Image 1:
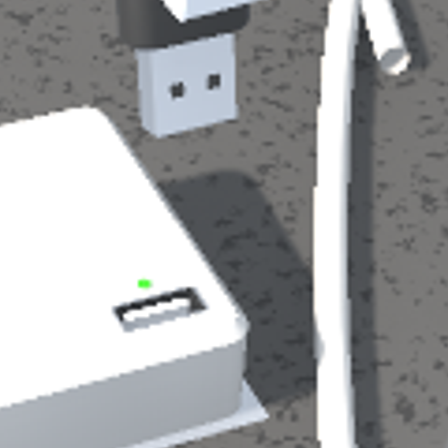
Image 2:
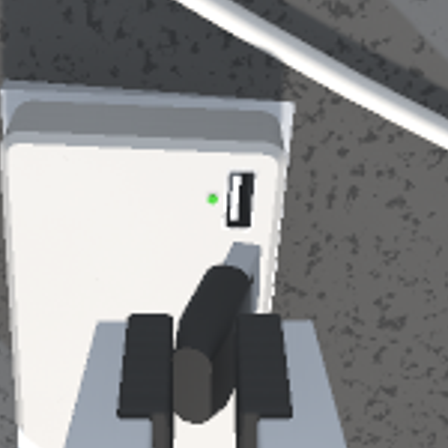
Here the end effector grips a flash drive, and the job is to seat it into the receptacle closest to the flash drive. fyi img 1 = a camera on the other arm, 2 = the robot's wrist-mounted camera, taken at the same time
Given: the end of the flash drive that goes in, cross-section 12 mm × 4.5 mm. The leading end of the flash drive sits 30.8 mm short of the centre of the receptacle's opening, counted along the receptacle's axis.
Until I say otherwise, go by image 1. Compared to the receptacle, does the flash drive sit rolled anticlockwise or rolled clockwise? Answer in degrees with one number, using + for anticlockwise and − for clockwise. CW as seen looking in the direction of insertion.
3
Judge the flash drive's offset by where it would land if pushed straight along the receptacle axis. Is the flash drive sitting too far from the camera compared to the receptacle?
Yes
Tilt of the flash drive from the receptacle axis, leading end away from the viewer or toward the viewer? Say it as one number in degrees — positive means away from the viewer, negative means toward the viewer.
-15
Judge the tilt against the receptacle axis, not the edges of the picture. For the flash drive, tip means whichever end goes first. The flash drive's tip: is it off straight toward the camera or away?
Toward, by 15°.
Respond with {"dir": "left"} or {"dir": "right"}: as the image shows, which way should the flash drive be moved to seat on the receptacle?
{"dir": "left"}
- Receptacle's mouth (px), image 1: (159, 308)
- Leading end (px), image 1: (189, 123)
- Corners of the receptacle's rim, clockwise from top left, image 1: (112, 308), (192, 287), (206, 309), (126, 330)
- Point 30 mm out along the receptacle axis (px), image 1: (169, 133)
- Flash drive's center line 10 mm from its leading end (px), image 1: (185, 47)
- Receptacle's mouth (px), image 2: (239, 200)
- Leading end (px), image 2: (246, 274)
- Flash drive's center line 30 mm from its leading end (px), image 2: (194, 381)
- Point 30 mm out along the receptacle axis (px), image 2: (245, 286)
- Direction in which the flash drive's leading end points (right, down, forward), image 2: [0.31, -0.48, 0.82]
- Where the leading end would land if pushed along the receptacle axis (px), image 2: (240, 186)
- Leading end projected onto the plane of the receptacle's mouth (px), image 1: (178, 302)
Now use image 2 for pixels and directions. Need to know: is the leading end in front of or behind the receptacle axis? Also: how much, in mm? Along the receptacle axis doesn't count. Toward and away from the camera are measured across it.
In front, 2.9 mm
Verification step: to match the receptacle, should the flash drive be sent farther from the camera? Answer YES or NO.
YES
